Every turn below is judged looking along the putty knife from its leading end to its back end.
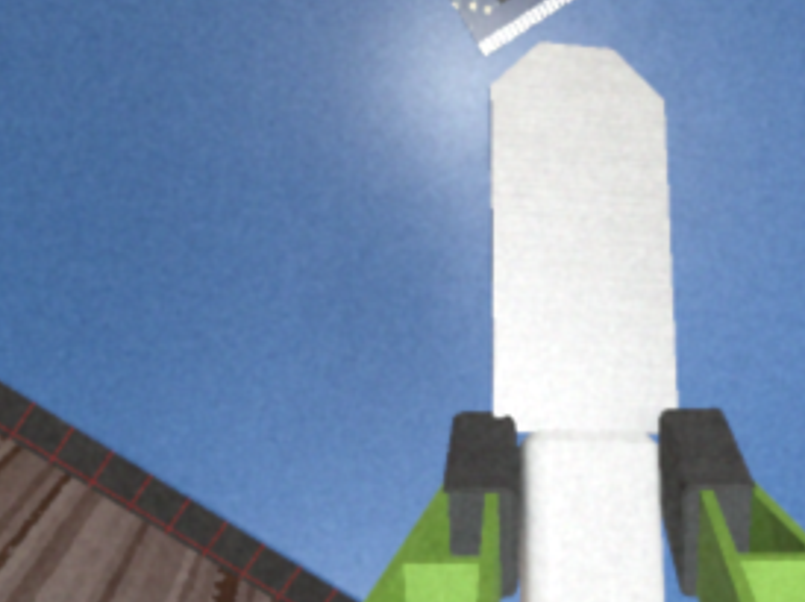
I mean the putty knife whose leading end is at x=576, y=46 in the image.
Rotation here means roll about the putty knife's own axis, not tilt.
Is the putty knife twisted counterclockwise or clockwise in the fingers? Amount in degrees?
16.8° counterclockwise
